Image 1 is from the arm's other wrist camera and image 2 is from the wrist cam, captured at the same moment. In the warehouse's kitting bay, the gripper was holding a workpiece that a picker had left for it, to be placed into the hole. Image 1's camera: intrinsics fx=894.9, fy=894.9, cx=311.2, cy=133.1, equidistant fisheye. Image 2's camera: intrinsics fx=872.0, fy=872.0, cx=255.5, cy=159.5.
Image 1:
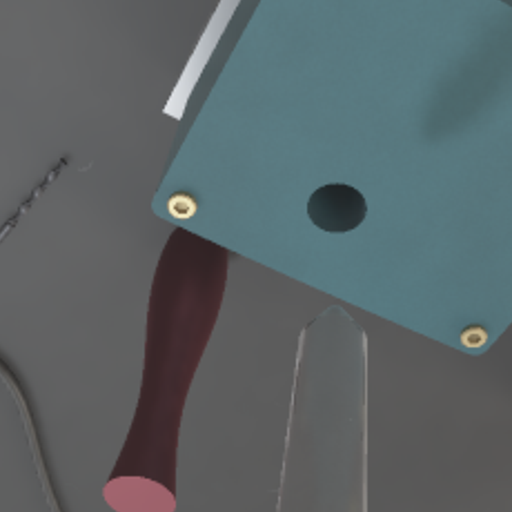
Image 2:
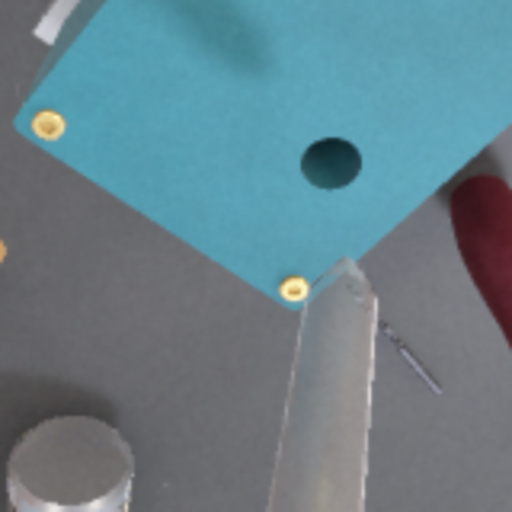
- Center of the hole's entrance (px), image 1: (336, 208)
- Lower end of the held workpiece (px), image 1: (335, 312)
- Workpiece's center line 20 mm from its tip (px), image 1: (330, 382)
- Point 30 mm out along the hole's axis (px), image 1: (334, 309)
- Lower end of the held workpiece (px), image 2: (345, 263)
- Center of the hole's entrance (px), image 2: (331, 164)
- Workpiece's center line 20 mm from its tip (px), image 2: (335, 349)
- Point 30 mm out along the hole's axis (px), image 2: (345, 261)
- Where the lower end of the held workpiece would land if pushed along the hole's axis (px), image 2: (331, 163)
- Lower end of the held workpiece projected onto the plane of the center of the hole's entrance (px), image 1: (338, 208)

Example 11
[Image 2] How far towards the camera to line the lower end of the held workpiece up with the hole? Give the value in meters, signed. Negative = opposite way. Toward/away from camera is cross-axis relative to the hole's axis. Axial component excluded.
-0.0002

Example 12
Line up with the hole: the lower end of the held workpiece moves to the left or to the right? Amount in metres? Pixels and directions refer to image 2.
0.0001 m left

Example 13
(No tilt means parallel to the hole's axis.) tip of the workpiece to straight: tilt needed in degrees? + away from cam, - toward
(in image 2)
-2°
